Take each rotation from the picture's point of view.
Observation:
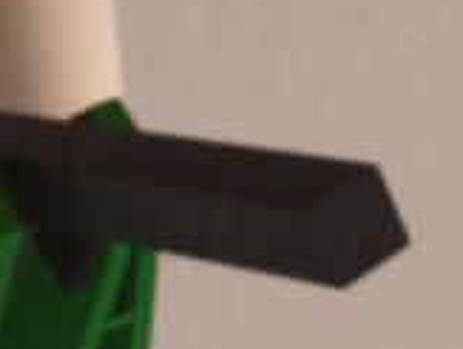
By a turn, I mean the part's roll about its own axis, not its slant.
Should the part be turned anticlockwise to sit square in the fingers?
No
